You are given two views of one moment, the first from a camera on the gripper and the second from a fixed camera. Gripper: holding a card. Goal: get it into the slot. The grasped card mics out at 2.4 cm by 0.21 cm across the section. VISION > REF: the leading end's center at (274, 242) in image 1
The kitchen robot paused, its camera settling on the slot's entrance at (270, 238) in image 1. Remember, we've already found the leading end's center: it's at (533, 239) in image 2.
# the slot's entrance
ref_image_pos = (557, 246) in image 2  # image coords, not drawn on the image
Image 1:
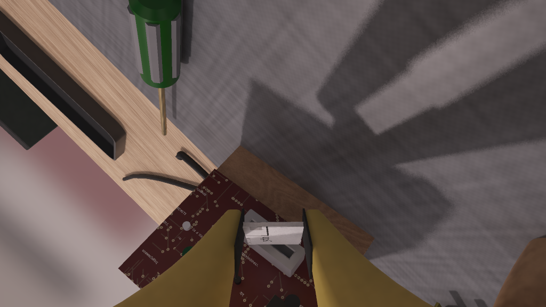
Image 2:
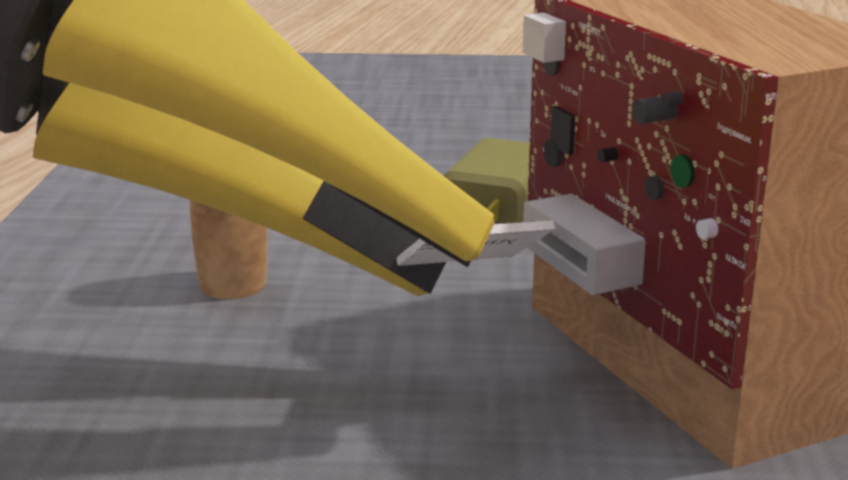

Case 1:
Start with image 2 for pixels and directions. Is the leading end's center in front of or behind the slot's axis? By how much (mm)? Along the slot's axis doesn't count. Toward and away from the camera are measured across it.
3 mm behind
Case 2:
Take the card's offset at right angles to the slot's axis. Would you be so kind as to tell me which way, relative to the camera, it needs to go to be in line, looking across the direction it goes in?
Toward the camera
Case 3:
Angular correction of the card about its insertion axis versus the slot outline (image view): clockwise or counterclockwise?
clockwise
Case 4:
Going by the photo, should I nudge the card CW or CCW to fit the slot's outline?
Nudge it 38.0° CW.
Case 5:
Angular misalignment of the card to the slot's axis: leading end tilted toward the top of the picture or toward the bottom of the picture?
Down
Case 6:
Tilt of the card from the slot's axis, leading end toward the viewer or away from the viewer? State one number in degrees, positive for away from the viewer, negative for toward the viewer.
-0.1
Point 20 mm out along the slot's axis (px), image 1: (269, 223)
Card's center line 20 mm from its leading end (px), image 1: (273, 231)
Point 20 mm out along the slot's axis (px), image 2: (485, 261)
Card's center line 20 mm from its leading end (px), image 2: (459, 244)
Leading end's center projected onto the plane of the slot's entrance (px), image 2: (549, 235)
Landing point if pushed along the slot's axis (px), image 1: (274, 245)
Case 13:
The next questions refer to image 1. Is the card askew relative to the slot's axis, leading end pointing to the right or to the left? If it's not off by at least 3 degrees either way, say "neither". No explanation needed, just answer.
neither
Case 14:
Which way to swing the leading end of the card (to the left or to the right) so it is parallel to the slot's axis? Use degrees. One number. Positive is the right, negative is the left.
-1.1
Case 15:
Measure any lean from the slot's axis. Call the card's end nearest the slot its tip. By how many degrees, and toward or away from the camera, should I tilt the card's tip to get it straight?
5.9 degrees, toward the camera.
